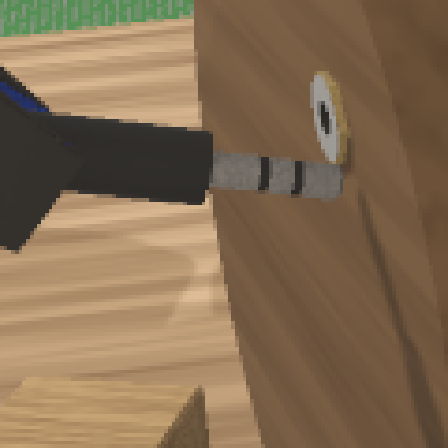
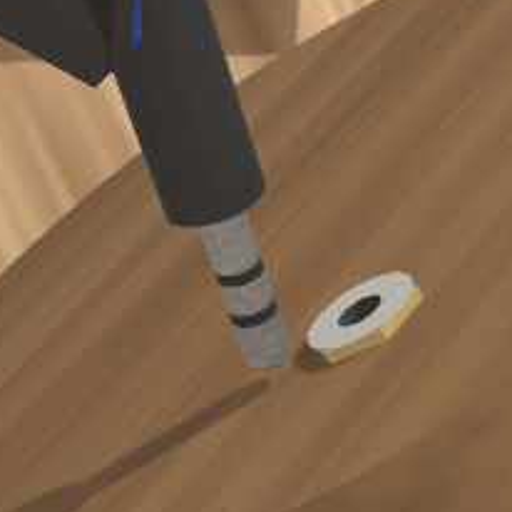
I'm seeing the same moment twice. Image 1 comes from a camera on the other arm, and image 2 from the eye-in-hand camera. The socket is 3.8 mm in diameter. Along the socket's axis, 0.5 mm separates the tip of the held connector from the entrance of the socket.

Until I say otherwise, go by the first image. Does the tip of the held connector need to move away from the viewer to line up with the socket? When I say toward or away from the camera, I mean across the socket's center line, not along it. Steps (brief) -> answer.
The first image: tip at (341, 182), socket at (325, 118)
The second image: tip at (270, 360), socket at (359, 311)
Let g be the gap along the axis, d the offset away from the first image's camera, and s the offset downward in the first image
s ≈ 6.7 mm
In the first image it looks -0.4 mm out along the axis: 0.97 g + 0.24 d = -0.4
In the second image it looks -7.6 mm across the axis (right is positive): 0.51 d - 0.86 s = -7.6
Solving: g = 0.5 mm, d = -3.6 mm
=> Yes
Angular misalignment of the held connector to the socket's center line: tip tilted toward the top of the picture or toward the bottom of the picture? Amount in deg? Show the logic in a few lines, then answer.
Tip at (341, 182)
20 mm back along its center line: (144, 161)
If it were straight, that would be at (146, 220)
The difference has a component of 58.5 px toward the top of the picture
At about 10.33 px/mm, that's 58.5 / 10.33 = 5.7 mm
Its back end leans asin(5.7 / 20) = 17° that way, so its tip points toward the bottom of the picture
=> 17 deg down
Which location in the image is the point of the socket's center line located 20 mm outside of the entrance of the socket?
(133, 153)
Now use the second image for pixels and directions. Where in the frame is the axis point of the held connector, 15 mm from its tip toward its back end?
(210, 186)
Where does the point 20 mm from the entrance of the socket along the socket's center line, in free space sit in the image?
(216, 85)
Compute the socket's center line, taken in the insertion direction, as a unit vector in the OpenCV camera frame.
[0.53, 0.73, 0.44]
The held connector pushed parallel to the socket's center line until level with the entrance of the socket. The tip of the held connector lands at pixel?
(273, 365)
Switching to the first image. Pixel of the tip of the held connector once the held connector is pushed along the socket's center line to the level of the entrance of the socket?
(345, 181)
